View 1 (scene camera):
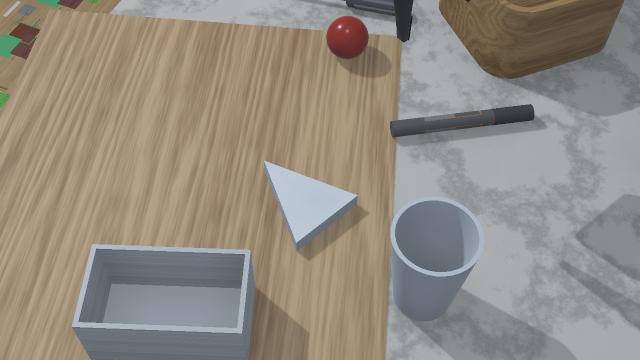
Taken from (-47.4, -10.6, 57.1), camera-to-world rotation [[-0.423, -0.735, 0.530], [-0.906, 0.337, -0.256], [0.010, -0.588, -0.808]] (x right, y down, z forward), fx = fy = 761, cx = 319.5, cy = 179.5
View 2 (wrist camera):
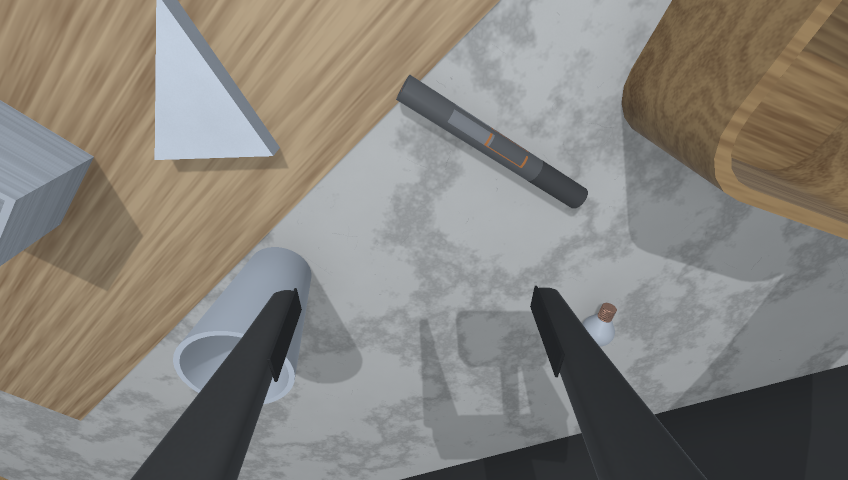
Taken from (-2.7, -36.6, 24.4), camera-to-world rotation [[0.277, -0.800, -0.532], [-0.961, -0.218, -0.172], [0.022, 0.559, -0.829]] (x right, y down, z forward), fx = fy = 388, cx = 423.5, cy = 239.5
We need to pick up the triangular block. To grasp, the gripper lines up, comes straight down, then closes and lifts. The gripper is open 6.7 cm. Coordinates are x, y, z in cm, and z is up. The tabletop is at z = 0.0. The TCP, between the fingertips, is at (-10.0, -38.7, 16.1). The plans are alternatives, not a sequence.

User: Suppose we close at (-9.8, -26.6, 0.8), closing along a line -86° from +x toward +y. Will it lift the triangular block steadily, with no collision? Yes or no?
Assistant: Yes

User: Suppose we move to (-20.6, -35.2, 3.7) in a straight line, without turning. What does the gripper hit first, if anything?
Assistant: The cup

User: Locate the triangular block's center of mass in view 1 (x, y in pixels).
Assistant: (305, 203)

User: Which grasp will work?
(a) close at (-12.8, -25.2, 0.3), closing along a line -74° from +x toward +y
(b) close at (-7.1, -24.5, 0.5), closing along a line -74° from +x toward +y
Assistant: (b)

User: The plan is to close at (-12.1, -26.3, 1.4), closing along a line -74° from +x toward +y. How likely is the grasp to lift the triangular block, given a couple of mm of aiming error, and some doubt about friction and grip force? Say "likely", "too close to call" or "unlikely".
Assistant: too close to call

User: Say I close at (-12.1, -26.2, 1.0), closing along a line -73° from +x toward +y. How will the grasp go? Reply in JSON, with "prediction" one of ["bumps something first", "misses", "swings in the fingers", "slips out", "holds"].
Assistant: {"prediction": "holds"}

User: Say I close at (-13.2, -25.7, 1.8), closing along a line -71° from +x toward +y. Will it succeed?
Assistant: No

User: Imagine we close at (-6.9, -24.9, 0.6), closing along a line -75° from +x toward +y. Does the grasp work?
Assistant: Yes.

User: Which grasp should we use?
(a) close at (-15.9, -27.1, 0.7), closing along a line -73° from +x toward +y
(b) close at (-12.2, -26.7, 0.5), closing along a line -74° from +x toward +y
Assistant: (b)

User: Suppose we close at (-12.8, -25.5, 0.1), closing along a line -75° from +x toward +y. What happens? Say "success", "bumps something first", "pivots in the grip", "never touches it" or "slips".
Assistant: bumps something first

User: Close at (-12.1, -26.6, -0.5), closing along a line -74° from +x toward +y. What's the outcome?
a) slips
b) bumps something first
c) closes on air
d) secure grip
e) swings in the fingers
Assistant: b

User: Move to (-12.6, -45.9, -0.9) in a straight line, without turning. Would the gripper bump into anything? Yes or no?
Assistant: Yes
